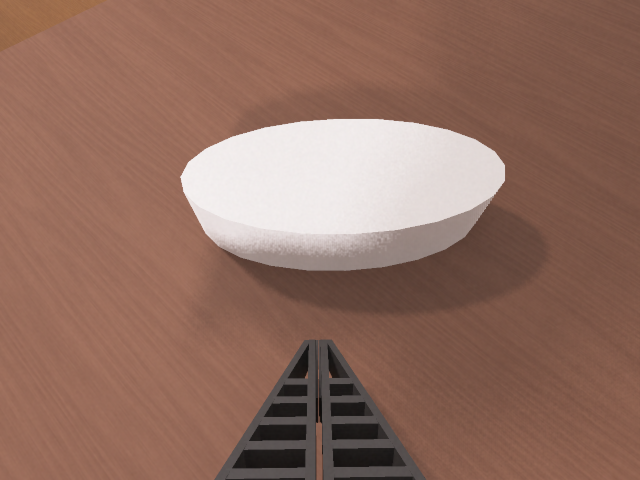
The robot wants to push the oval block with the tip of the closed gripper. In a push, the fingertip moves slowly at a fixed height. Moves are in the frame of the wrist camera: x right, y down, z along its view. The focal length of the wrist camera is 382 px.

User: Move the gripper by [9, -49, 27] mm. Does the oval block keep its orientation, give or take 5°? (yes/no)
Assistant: yes

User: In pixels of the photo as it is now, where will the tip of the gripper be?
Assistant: [340, 213]

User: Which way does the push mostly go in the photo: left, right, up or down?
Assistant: up

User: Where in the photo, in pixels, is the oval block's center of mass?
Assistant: [342, 195]

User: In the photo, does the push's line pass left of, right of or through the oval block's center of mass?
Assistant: Through it
